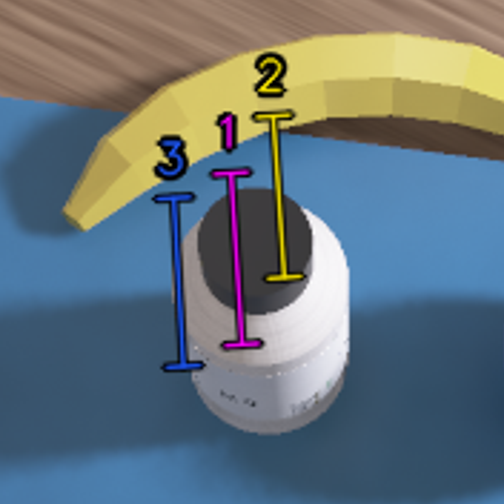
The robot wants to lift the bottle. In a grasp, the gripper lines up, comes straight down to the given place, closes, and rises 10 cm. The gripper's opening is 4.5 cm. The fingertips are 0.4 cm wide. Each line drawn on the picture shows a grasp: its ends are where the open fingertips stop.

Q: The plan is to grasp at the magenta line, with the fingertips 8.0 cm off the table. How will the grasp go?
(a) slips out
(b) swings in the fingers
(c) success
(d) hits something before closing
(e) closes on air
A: c
